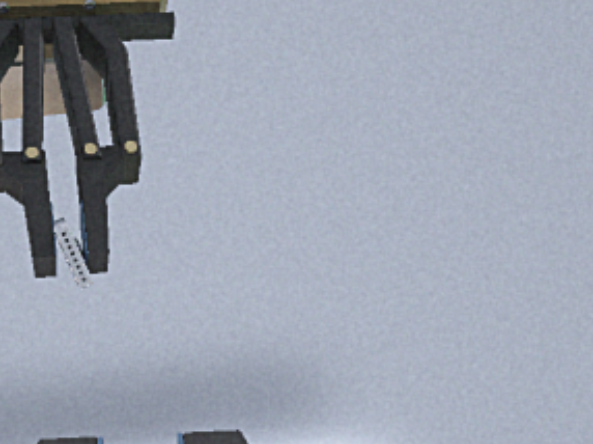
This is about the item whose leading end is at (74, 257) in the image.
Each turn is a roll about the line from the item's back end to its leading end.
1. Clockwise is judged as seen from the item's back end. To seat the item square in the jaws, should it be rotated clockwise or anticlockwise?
anticlockwise
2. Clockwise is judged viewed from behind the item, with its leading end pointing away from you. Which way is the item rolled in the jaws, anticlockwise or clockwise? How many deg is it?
clockwise, 19°
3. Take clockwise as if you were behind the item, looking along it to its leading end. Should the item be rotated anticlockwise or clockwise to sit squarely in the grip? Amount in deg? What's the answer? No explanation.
anticlockwise, 19°
